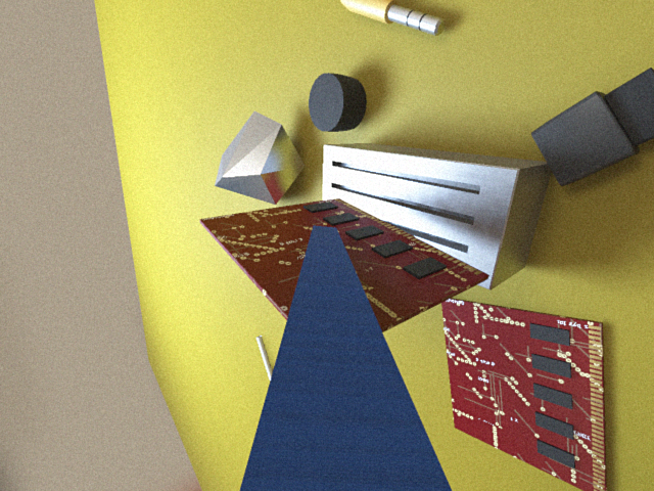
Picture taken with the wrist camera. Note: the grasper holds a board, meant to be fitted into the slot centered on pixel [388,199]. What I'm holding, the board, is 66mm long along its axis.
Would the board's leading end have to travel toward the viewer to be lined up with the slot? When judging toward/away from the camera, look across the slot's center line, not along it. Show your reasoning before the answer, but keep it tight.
Leading end at (399,230), slot at (388,199)
Gap along the axis ≈ 10.8 mm
Pushed straight in, it lands at (415,225)
Its miss has a component of 19.7 px toward the viewer
Scale that way ≈ 1.87 px/mm
Offset = 19.7 / 1.87 = 10.5 mm
Answer: No
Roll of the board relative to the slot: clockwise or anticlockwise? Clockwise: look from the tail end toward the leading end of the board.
Clockwise
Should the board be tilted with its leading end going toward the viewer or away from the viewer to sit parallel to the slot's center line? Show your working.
If it were straight, the board would be seen about 40° from end-on
It's seen about 42° from end-on
Its tail end leans 42 - 40 = 2° away from the viewer, so its leading end points toward the viewer
Answer: Away
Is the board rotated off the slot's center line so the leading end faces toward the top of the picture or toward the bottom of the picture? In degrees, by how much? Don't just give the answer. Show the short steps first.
Leading end at (399,230)
50 mm back along its center line: (292,258)
If it were straight, that would be at (297,261)
The difference has a component of 3.7 px toward the top of the picture
At about 3.23 px/mm, that's 3.7 / 3.23 = 1.1 mm
Its tail end leans asin(1.1 / 50) = 1° that way, so its leading end points toward the bottom of the picture
Answer: Down, 1 degree
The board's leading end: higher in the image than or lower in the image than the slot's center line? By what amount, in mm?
Lower, 13.6 mm
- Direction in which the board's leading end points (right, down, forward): [0.80, -0.20, 0.57]
